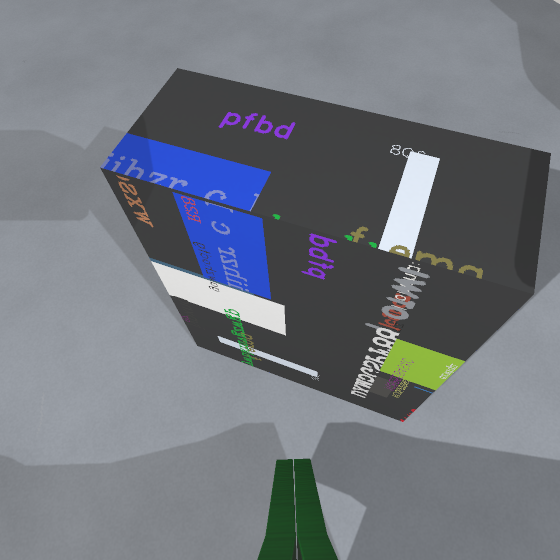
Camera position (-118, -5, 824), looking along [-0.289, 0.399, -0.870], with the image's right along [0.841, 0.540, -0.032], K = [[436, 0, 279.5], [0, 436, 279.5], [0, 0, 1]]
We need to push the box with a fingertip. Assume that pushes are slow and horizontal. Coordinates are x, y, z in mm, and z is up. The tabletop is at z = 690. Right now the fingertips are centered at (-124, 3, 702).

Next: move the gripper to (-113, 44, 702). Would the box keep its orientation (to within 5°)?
No

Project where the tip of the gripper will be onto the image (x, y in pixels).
(401, 371)
